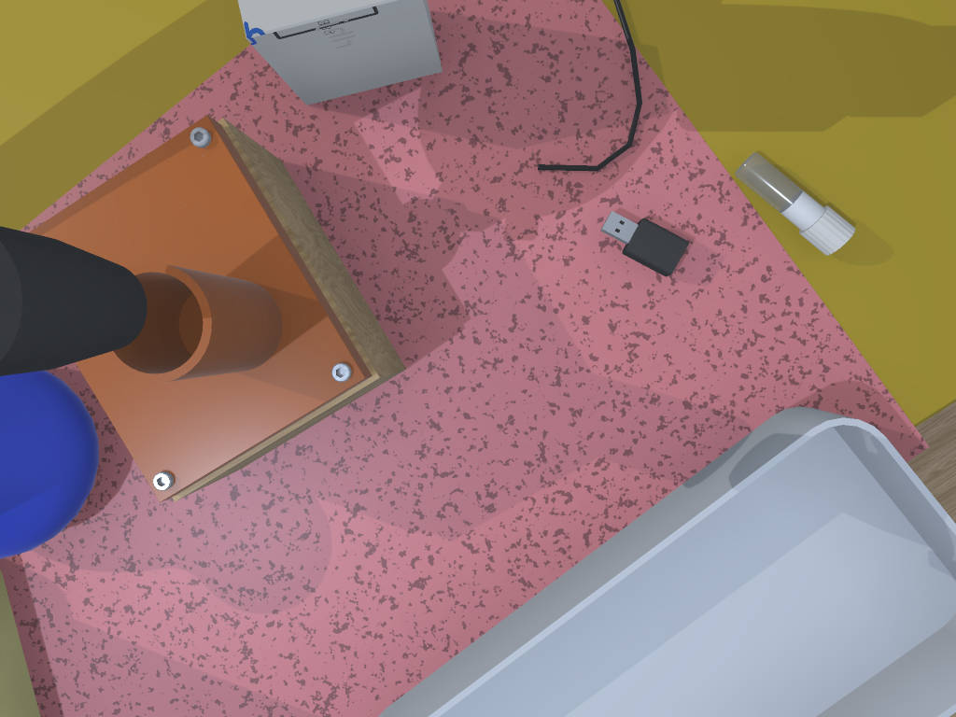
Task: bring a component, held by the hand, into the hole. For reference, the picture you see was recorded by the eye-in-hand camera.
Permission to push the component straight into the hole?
Not yet. Tilt the component's tail end 4° toward the camera, pivoting on its leading end. Shift the component 0.0033 m down in the image and 0.0025 m away from the camera. Then slide it straight in.
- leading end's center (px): (106, 306)
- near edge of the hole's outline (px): (202, 325)
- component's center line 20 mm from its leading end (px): (24, 302)
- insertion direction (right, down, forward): [0.06, -0.04, 1.00]
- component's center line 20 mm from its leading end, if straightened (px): (32, 301)
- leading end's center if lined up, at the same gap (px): (95, 321)
